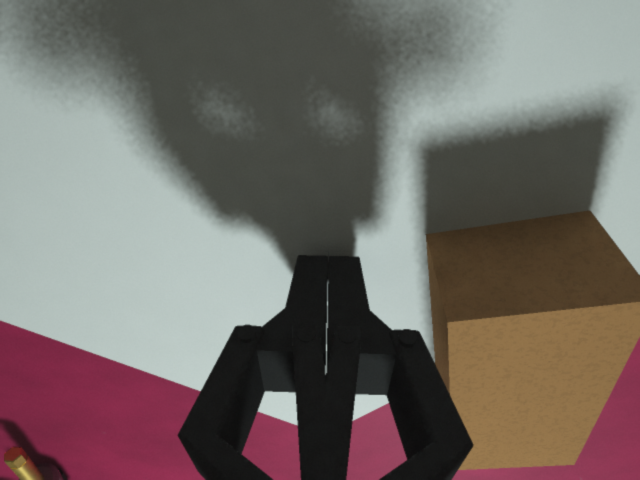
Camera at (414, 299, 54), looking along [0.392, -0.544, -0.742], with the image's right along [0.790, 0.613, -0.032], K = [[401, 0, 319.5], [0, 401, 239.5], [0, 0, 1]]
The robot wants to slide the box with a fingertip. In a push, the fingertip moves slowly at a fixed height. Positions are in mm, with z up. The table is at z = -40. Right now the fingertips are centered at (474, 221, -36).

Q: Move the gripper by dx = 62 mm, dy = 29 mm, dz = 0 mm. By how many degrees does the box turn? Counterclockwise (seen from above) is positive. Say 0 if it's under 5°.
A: -43
